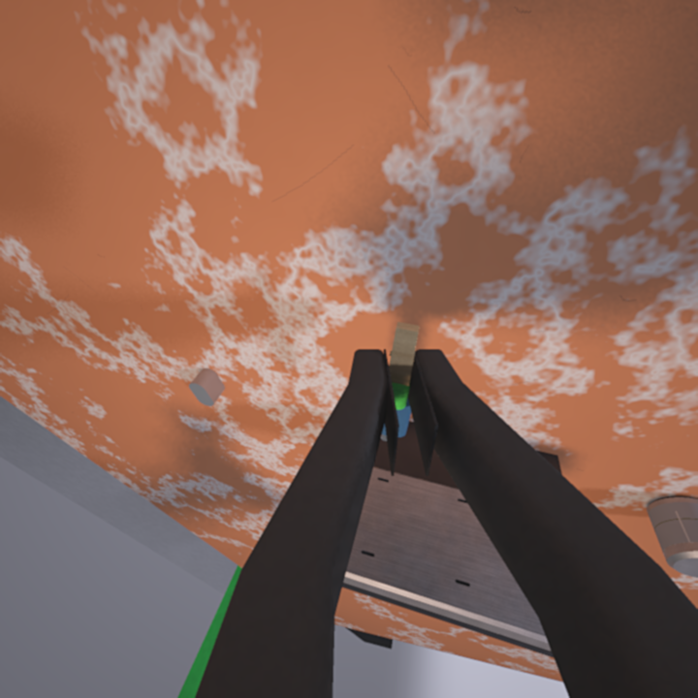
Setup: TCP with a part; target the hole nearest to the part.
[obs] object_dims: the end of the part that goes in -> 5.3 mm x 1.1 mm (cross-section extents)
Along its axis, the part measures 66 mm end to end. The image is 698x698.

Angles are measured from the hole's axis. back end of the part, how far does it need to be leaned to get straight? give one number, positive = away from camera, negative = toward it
+6.2°

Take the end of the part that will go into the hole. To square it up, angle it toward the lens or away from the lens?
Toward the lens

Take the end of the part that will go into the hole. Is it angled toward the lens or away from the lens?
Away from the lens

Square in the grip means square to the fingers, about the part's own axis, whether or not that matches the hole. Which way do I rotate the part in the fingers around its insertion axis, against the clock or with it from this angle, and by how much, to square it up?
Against the clock, 15.6°

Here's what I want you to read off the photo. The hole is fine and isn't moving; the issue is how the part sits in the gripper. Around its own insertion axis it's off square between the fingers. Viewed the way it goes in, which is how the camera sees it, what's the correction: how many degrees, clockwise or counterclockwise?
15.6 degrees counterclockwise

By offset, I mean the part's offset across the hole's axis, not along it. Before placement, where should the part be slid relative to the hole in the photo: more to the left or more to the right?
It should be slid more to the right.
